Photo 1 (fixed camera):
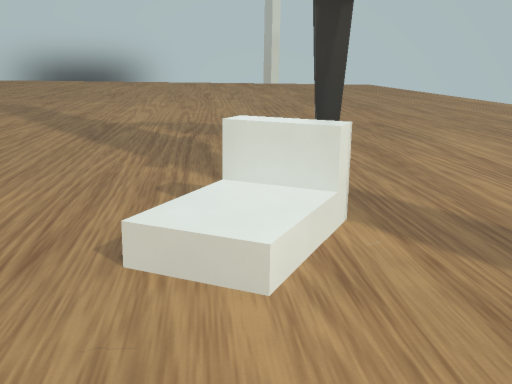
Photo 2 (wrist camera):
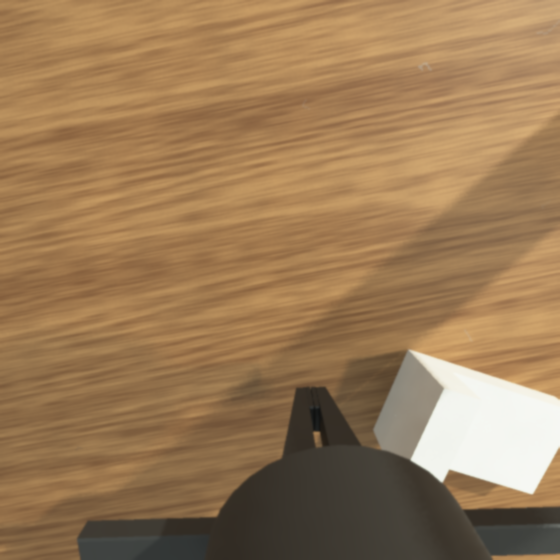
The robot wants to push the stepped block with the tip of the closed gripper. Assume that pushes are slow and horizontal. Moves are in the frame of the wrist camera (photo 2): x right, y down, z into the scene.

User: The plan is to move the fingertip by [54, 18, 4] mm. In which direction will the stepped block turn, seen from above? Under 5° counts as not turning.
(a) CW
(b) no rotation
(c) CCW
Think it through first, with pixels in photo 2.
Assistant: The push goes from [310, 397] to [429, 434].
In photo 2, it goes mostly right.
The center of mass is at [460, 422]. Projected to the push's height, it's at [484, 451].
The push's line passes through the center of mass.
Pushing right, through the center of mass, slides it with almost no turn.
Answer: b
